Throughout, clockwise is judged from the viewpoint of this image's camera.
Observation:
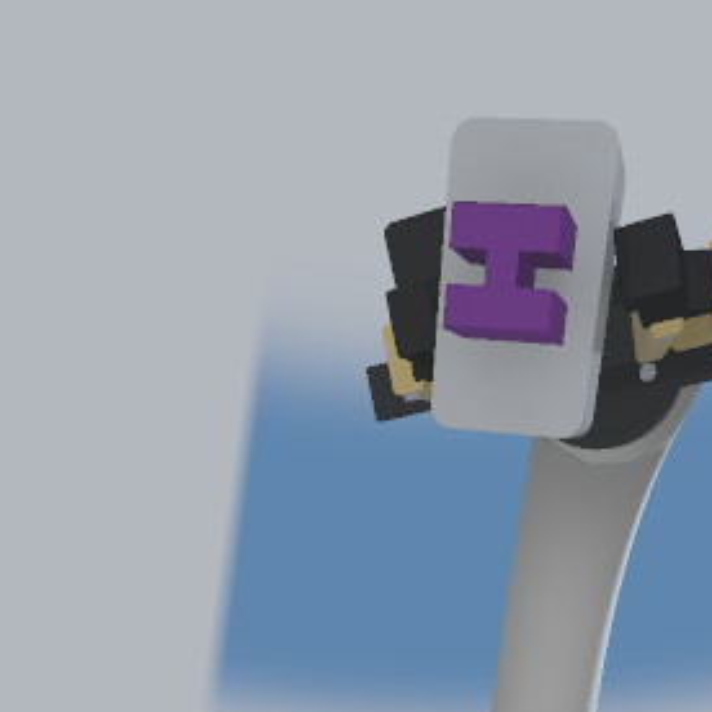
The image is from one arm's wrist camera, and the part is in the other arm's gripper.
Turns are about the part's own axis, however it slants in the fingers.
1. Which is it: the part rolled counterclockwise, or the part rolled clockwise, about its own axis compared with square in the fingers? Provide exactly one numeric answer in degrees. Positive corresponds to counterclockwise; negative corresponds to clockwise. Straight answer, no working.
-16
